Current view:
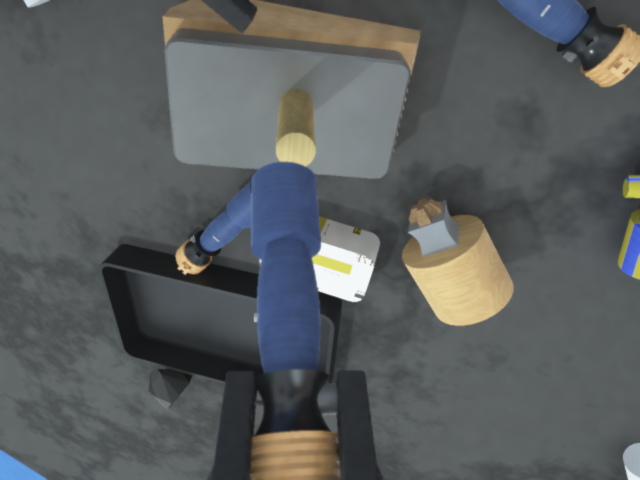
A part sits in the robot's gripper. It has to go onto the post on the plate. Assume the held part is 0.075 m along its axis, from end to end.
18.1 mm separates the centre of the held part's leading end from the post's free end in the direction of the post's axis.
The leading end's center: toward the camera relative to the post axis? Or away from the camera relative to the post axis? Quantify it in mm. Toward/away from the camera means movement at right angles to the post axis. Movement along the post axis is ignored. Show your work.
Leading end at [284, 181], post at [295, 151]
Gap along the axis ≈ 18.1 mm
Pushed straight on, it lands at [285, 149]
Its miss has a component of 0.8 px toward the camera
Scale that way ≈ 2.95 px/mm
Offset = 0.8 / 2.95 = 0.3 mm
Answer: toward, 0.3 mm

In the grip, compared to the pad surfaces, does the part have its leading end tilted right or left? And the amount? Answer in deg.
left, 3 degrees

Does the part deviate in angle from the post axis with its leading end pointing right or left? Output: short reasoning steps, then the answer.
Leading end at [284, 181]
50 mm back along its center line: [290, 362]
If it were straight, that would be at [277, 318]
The difference has a component of 14.2 px right
At about 4.82 px/mm, that's 14.2 / 4.82 = 2.9 mm
Its tail end leans asin(2.9 / 50) = 3° that way, so its leading end points left
Answer: left

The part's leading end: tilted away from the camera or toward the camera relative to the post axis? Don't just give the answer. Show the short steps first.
Leading end at [284, 181]
50 mm back along its center line: [290, 362]
If it were straight, that would be at [277, 318]
The difference has a component of 58.2 px away from the camera
At about 3.12 px/mm, that's 58.2 / 3.12 = 18.7 mm
Its tail end leans asin(18.7 / 50) = 22° that way, so its leading end points toward the camera
Answer: toward

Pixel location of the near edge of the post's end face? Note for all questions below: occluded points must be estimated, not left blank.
[296, 132]

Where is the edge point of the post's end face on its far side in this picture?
[295, 168]

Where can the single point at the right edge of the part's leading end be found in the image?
[316, 181]

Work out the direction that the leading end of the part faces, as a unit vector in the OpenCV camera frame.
[-0.06, -0.87, 0.49]

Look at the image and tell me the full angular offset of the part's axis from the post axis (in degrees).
22 degrees
